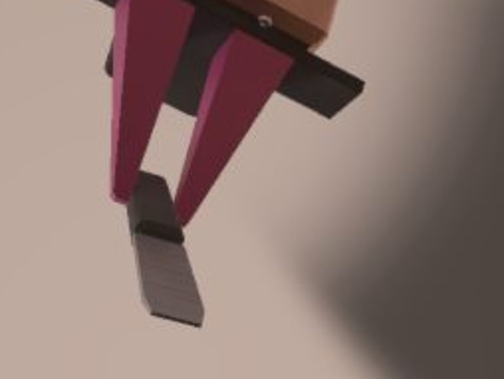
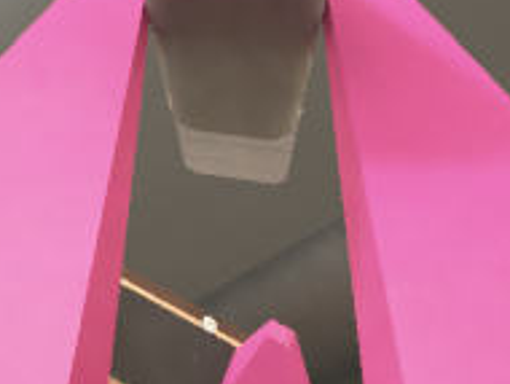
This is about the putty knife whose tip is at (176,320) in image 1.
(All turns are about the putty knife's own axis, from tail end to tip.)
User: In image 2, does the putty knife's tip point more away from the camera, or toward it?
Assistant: Away
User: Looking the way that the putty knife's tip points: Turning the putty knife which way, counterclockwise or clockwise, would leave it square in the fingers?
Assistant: Counterclockwise
